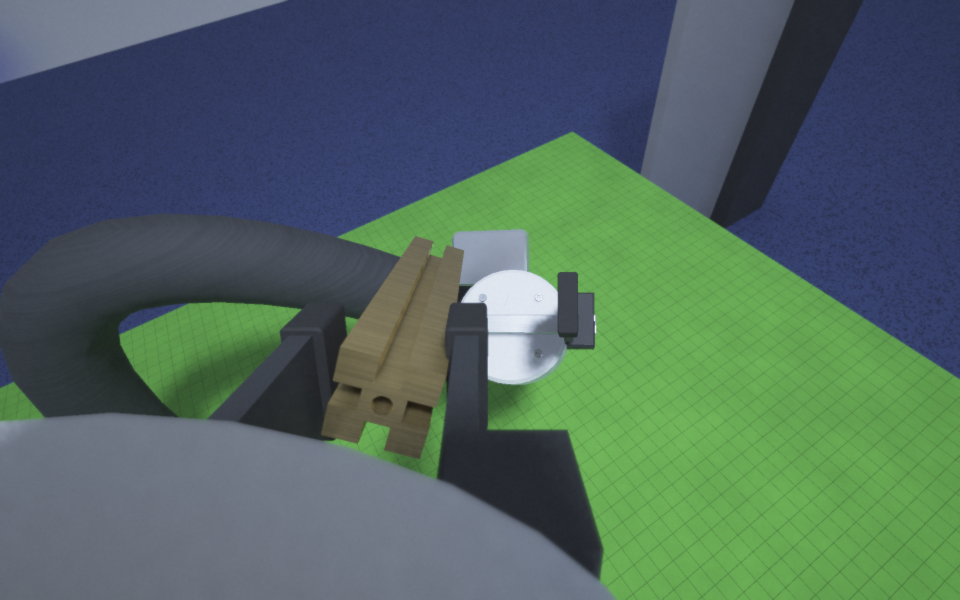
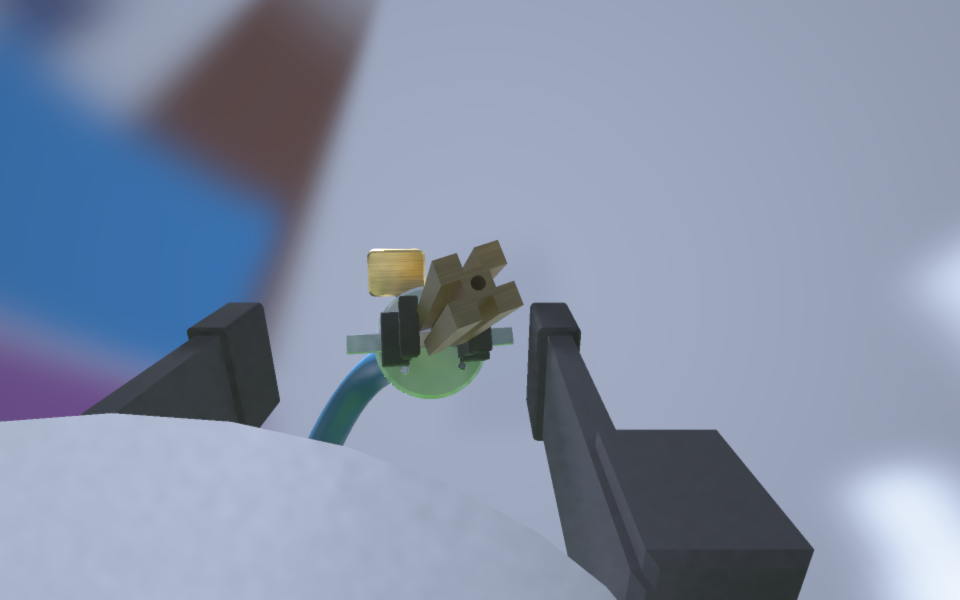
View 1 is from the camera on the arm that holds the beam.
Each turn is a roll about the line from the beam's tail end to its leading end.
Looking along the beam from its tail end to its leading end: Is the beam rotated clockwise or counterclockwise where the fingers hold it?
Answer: clockwise
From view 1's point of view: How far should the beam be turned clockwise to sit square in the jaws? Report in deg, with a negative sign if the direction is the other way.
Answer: -17
